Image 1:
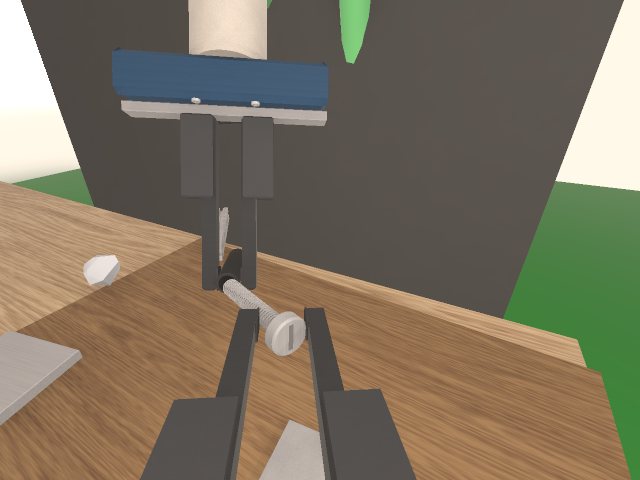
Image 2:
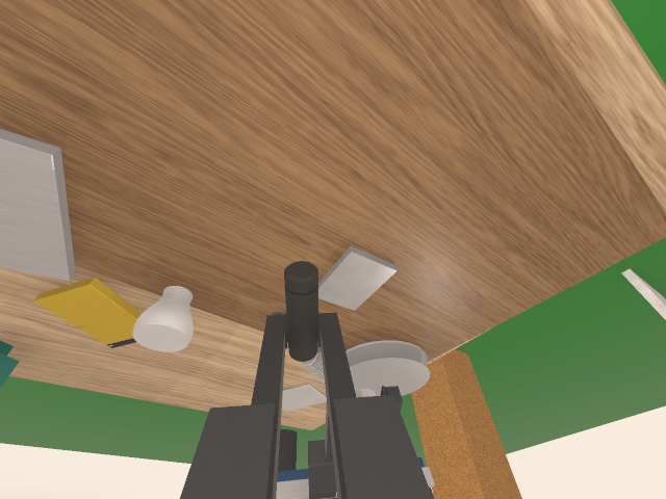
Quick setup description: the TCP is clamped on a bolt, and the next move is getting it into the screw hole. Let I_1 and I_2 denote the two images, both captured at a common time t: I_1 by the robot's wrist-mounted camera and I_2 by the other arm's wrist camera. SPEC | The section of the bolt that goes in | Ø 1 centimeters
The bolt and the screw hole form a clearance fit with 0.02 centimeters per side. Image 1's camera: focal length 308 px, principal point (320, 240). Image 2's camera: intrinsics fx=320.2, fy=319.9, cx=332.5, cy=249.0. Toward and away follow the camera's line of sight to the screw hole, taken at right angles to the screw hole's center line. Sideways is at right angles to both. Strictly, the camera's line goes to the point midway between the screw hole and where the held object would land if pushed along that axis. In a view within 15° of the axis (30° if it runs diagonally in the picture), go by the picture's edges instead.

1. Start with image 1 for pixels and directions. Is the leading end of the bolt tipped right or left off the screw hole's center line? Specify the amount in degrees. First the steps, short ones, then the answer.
Leading end at (230, 286)
50 mm back along its center line: (276, 325)
If it were straight, that would be at (211, 335)
The difference has a component of 57.7 px right
At about 2.2 px/mm, that's 57.7 / 2.2 = 26.2 mm
Its rear end leans asin(26.2 / 50) = 32° that way, so its leading end points left
Answer: left, 32°
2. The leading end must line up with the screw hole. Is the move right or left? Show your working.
Leading end at (230, 286), screw hole at (227, 283)
Gap along the axis ≈ 4.3 mm
Pushed straight in, it lands at (231, 283)
Its miss has a component of 4.0 px right
Scale that way ≈ 1.7 px/mm
Offset = 4.0 / 1.7 = 2.4 mm
Answer: left
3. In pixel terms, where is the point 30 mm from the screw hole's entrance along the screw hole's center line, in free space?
(217, 308)
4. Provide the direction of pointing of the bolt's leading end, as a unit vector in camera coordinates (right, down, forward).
[-0.65, -0.26, 0.72]
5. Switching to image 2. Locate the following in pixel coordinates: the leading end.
(308, 356)
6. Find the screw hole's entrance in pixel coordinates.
(303, 350)
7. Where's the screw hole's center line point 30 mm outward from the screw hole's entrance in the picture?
(304, 388)
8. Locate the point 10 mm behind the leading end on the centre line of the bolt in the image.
(320, 366)
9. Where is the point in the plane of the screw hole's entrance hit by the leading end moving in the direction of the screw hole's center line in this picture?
(308, 350)
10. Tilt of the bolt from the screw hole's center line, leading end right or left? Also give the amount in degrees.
left, 34°
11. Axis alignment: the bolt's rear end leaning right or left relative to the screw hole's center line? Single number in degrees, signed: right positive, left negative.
34
